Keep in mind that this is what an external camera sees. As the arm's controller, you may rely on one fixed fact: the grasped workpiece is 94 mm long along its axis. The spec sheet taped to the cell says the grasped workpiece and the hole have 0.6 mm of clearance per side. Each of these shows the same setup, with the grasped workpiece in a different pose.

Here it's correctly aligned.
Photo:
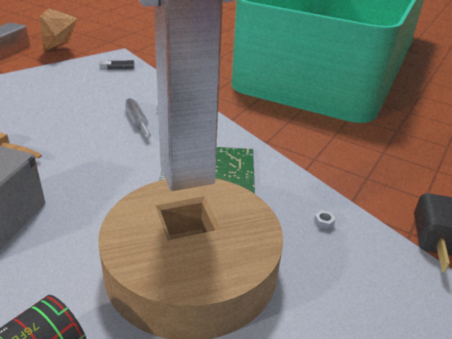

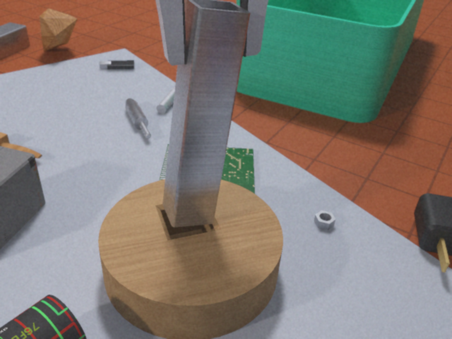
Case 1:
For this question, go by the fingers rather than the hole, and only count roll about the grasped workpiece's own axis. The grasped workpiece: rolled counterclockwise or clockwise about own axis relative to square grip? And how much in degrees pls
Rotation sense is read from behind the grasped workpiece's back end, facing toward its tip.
0°

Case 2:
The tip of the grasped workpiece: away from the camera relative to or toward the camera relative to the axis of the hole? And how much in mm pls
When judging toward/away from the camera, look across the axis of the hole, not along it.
away, 0.2 mm
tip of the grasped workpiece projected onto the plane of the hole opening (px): (187, 216)
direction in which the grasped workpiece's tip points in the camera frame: [-0.16, 0.86, 0.48]
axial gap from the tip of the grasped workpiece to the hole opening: 2.5 mm

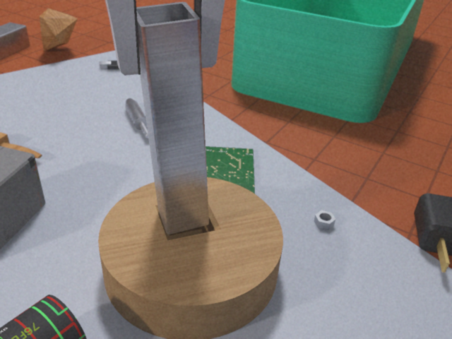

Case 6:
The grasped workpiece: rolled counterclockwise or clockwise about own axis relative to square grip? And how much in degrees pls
0°

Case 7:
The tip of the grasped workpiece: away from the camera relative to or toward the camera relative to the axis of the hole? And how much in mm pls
toward, 1.1 mm
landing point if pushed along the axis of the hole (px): (183, 218)
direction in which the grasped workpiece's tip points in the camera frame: [0.01, 0.79, 0.61]
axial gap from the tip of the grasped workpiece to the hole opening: 2.2 mm
